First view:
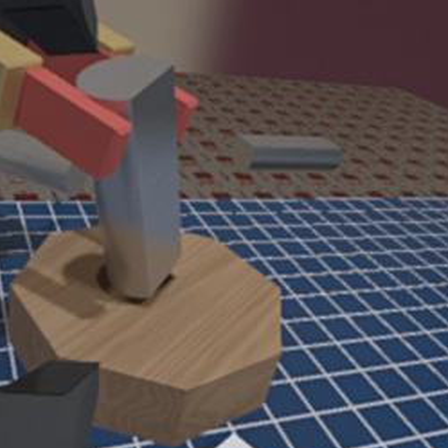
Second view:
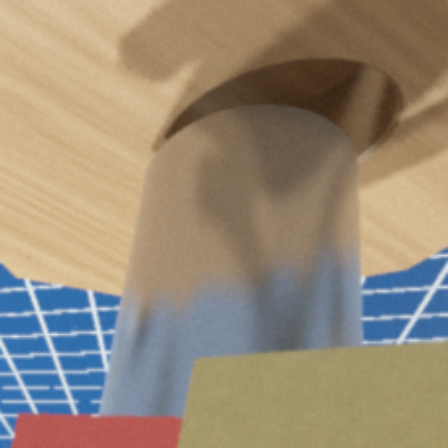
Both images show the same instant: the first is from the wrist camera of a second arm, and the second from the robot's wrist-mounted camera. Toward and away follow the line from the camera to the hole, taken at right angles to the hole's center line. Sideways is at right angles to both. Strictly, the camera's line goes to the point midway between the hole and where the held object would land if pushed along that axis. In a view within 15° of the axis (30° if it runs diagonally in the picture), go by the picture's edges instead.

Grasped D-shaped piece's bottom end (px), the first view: (146,269)
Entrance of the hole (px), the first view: (137,279)
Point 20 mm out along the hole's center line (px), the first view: (143,246)
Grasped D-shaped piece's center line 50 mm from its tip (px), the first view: (138,186)
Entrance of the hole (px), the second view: (272,137)
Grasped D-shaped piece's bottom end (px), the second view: (243,187)
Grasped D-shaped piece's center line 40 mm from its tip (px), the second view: (229,331)
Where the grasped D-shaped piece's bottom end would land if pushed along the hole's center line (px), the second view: (241,147)
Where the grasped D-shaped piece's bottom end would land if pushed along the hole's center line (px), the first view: (143,286)
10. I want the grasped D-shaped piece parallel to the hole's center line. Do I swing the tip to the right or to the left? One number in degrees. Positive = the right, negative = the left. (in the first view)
-11
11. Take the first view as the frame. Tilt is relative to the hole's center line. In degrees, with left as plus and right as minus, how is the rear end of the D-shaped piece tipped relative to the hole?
+11°
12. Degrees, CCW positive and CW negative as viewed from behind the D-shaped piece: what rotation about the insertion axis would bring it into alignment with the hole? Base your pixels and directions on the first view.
-5°
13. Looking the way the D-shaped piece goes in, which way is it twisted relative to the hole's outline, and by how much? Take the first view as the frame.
Counterclockwise, 5°
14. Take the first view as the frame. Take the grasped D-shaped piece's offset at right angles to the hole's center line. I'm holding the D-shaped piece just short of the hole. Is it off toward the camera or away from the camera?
It's off toward the camera.
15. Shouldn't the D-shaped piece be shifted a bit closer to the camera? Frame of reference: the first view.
No
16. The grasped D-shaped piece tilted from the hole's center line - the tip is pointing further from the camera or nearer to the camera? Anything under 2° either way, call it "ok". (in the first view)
Further
